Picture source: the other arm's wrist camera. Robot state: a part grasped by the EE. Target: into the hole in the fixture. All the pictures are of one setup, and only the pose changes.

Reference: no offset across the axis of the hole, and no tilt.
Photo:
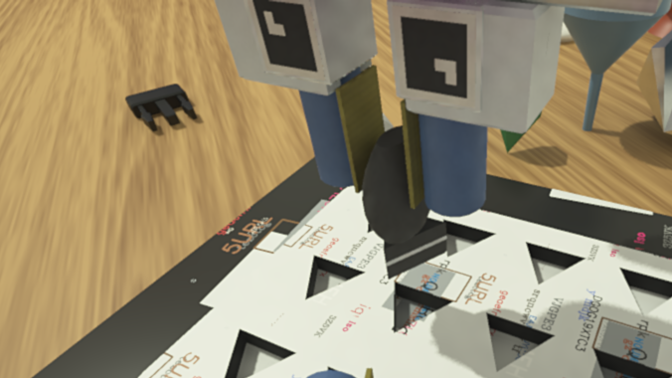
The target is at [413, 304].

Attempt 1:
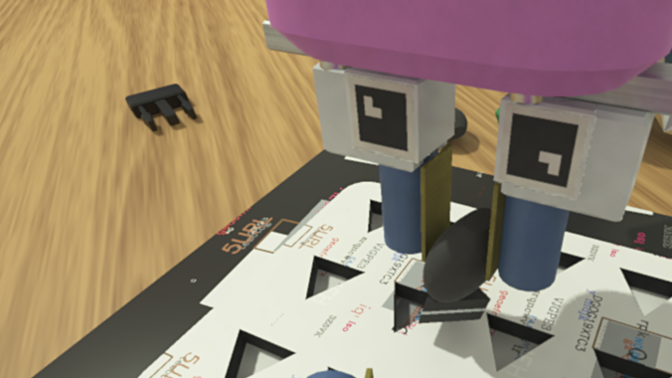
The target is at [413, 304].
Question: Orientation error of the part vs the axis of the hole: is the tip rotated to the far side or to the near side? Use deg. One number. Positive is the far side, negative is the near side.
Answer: 8
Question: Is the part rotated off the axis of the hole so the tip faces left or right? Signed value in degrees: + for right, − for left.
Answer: -15
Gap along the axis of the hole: 5 mm

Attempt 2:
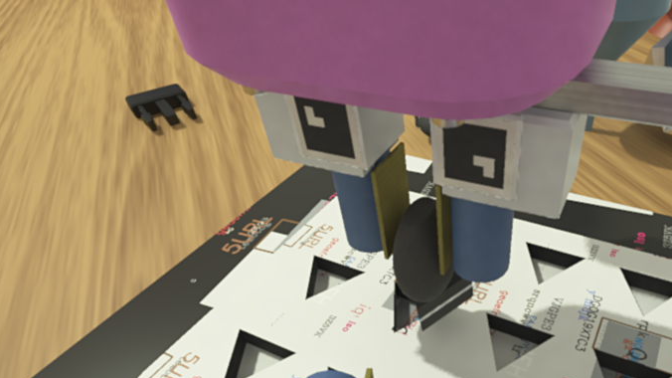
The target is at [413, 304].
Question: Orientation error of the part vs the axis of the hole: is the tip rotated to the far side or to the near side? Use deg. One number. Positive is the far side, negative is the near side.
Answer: 5
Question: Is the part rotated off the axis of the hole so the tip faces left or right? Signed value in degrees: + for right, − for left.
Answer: 5
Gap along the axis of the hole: 5 mm

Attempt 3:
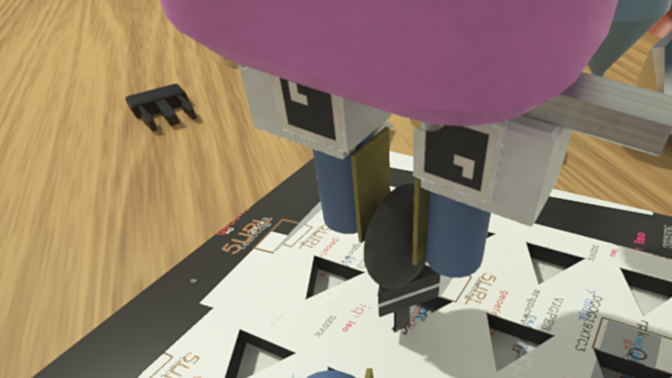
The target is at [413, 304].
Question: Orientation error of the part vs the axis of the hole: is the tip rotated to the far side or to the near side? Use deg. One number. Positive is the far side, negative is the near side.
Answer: 4
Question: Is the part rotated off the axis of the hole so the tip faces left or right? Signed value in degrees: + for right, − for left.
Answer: -5
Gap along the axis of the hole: 8 mm

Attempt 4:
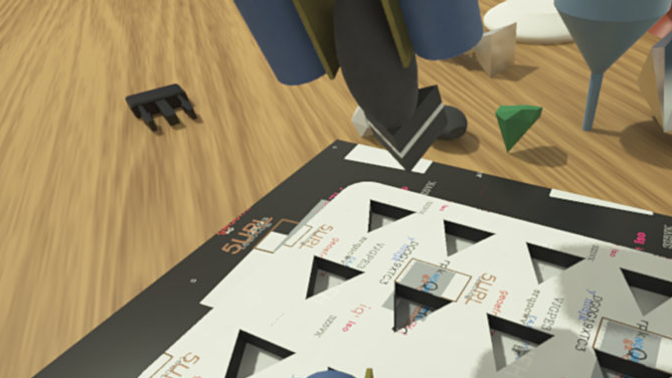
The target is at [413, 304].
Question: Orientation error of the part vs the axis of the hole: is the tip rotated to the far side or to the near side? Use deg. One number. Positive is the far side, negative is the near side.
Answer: 6
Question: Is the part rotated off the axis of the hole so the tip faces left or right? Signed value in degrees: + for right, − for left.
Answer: 13
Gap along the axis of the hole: 51 mm

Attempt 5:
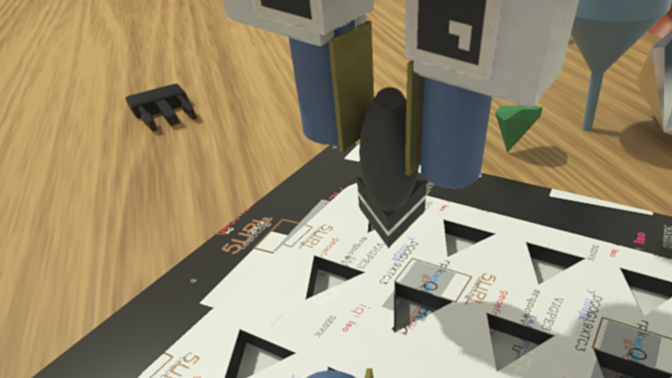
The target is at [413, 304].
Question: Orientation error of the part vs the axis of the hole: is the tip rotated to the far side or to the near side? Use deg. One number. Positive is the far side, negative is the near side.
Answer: 3
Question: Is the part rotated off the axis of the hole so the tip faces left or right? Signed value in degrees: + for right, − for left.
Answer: -6
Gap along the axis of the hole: 27 mm

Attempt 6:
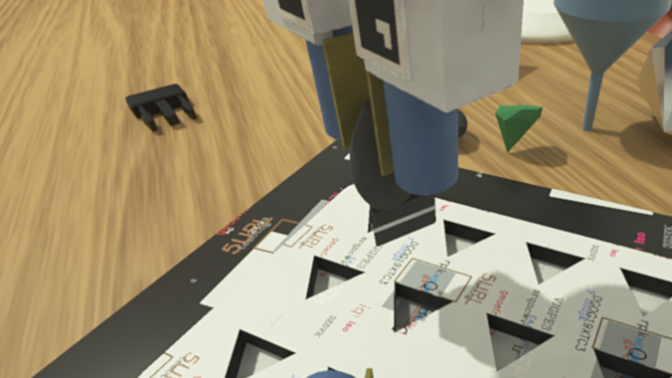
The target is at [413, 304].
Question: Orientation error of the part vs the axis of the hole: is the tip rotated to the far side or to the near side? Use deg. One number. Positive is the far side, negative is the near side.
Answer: 0
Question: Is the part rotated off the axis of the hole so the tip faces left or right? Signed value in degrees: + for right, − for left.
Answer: 0
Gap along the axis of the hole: 26 mm

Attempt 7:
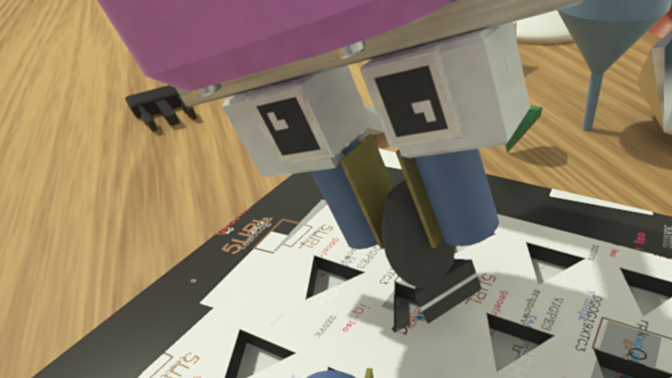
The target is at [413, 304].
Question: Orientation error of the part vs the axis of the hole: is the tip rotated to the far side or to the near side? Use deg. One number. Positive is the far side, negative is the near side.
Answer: -10
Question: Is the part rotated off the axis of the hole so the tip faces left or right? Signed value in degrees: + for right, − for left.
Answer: 15
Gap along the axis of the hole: 8 mm
